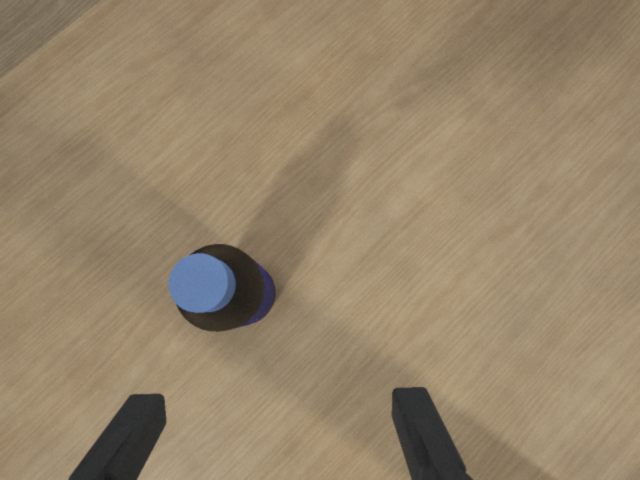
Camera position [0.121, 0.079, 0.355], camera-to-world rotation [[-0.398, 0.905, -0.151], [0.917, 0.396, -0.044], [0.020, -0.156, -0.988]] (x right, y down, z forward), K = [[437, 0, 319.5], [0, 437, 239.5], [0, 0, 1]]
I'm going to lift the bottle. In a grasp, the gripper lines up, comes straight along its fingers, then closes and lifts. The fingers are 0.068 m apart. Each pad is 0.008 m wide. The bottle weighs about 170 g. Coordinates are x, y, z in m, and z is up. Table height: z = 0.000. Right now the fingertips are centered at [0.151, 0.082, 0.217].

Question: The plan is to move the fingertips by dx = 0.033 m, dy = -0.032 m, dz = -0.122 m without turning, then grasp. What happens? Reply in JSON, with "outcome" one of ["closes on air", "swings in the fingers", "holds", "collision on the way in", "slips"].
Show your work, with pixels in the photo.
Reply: Open fingertips: [159, 392] and [278, 389]
Their height above the table: 0.095 m
Way in: clear.
Between the pads: nothing. They close 0.036 m to the side of it.
Answer: {"outcome": "closes on air"}

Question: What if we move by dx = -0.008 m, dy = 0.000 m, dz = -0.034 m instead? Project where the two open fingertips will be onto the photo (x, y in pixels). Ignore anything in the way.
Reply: [205, 367] and [383, 363]

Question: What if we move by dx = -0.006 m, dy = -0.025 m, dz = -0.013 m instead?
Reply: [118, 353] and [322, 348]
